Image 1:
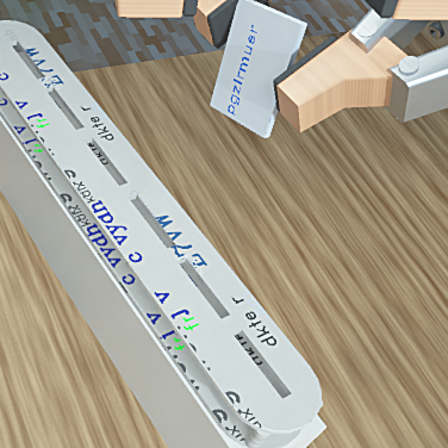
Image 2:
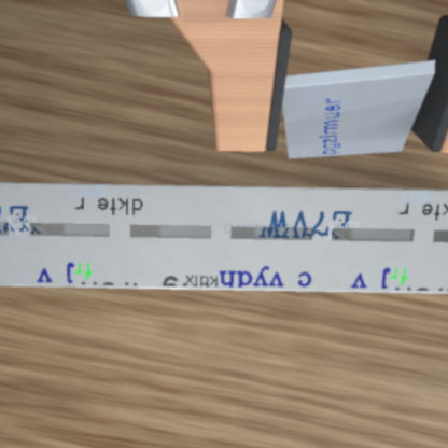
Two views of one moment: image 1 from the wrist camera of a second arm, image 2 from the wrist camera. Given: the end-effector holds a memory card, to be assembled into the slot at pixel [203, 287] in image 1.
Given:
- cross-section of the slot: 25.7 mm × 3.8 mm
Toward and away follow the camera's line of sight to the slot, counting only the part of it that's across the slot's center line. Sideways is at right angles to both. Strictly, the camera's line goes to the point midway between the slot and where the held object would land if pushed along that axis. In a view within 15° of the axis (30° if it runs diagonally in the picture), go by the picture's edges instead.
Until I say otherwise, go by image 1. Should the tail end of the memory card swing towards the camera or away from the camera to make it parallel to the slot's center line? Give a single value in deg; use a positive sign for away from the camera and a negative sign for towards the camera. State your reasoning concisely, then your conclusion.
If it were straight, the memory card would be seen about 52° from end-on
It's seen about 69° from end-on
Its tail end leans 69 - 52 = 17° away from the camera, so its leading end points towards the camera
Answer: -17
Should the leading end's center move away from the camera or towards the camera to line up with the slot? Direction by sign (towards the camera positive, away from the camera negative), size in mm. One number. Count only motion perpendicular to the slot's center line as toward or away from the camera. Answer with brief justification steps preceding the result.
Image 1: leading end at [238, 121], slot at [203, 287]
Image 2: leading end at [343, 150], slot at [372, 235]
Let g be the gap along the axis, d the offset away from image 1's camera, and s the offset to the right in image 1
s ≈ -11.0 mm
In image 1 it looks 49.7 mm out along the axis: 0.63 g + 0.77 d + 0.03 s = 49.7
In image 2 it looks -19.2 mm across the axis (down is positive): -0.89 d - 0.46 s = -19.2
Solving: g = 46.1 mm, d = 27.3 mm
Answer: 27.3
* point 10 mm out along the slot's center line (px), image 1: [211, 269]
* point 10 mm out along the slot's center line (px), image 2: [385, 233]
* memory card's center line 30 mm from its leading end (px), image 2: [354, 80]
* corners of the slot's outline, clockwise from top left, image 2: [332, 228], [414, 229], [413, 242], [331, 240]
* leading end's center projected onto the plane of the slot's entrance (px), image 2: [296, 182]
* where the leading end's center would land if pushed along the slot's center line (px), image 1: [197, 220]
